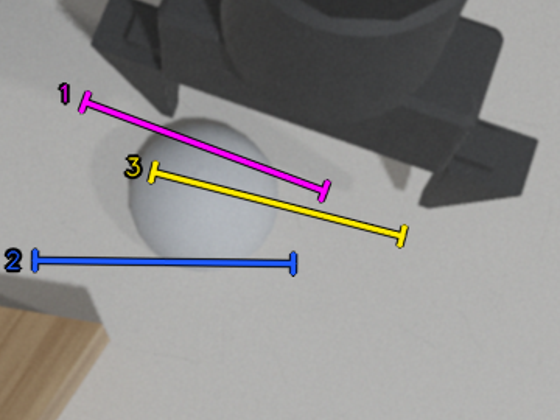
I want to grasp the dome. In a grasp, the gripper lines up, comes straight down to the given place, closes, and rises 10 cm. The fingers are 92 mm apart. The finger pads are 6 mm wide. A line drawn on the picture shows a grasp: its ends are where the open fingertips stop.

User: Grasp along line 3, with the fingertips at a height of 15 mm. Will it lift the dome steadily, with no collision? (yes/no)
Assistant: no
